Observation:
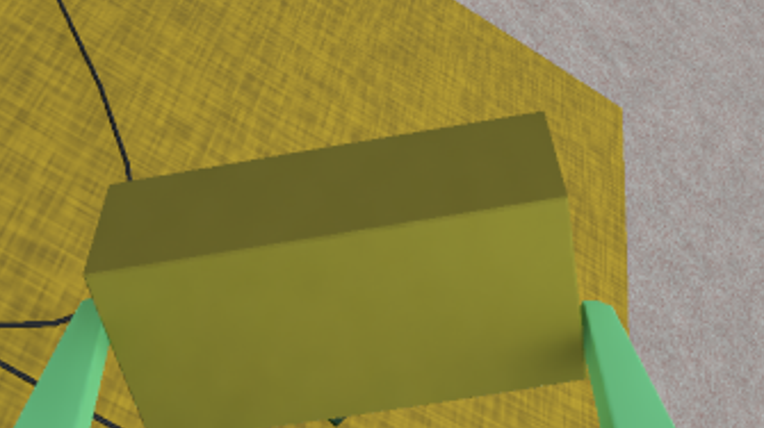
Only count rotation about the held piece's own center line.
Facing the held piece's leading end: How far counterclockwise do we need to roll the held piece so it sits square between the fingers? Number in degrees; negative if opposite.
12
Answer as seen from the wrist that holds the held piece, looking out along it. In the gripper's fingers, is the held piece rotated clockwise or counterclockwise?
Counterclockwise
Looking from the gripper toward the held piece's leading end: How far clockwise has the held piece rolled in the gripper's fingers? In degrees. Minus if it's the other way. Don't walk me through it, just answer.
-12
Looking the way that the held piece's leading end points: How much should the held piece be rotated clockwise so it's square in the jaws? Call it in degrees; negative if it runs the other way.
12
